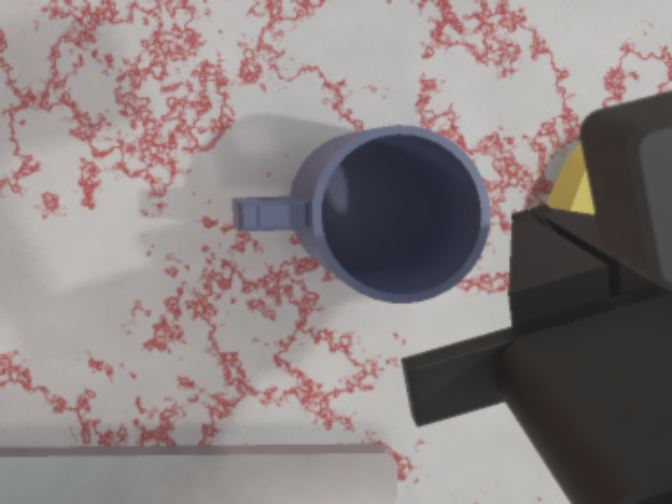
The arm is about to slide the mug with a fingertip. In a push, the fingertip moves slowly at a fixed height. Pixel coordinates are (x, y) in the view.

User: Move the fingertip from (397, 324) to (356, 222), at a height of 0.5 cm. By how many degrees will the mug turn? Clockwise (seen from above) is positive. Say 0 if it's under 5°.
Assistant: 0
